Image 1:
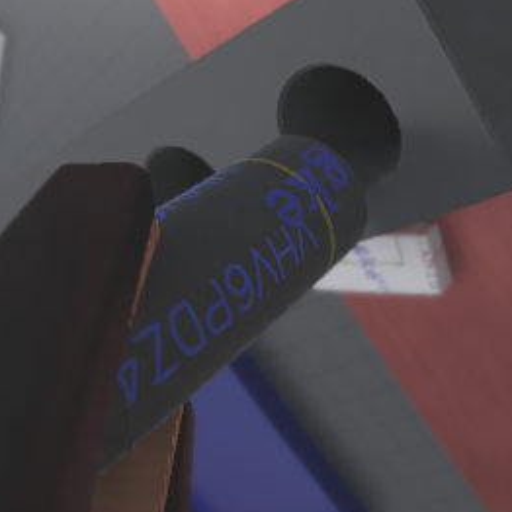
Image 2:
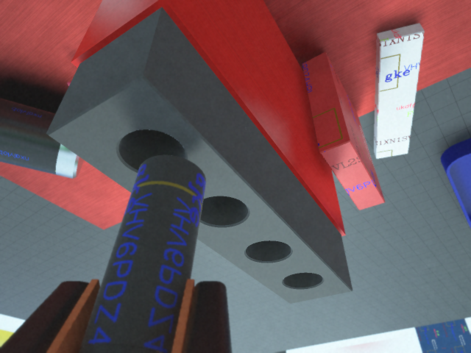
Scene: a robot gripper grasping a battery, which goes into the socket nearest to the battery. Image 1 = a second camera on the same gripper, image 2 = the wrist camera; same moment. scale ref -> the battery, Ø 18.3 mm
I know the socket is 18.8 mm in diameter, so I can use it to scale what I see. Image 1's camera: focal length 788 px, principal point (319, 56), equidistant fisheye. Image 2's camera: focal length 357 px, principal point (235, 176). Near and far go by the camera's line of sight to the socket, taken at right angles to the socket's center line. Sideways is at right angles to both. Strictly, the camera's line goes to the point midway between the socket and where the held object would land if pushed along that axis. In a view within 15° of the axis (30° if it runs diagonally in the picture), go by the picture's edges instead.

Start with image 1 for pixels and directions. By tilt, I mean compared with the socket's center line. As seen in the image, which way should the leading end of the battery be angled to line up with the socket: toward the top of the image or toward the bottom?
top

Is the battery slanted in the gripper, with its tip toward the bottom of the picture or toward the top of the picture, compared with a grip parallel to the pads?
Down

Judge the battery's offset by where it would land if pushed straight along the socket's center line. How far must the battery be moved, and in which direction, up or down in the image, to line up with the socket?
4.4 mm up

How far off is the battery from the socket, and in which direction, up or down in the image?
4.4 mm down

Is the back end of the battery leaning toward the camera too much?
Yes

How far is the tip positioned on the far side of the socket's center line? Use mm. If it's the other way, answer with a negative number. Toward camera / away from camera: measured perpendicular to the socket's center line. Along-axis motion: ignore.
5.1

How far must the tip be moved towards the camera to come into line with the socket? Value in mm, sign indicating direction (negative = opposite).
5.1
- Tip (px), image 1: (307, 198)
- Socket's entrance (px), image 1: (337, 132)
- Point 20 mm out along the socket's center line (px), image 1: (252, 197)
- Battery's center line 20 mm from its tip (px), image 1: (217, 266)
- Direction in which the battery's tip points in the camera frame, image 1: [0.50, -0.25, 0.83]
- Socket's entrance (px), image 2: (152, 155)
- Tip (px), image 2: (172, 177)
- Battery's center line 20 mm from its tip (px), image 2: (157, 241)
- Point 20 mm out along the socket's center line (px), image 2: (140, 214)
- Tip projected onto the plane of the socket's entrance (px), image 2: (176, 156)
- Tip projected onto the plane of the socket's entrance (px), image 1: (335, 174)

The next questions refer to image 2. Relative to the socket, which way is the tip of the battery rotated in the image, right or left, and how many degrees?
Right, 4 degrees

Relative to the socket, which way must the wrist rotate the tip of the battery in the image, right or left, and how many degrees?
Left, 4 degrees
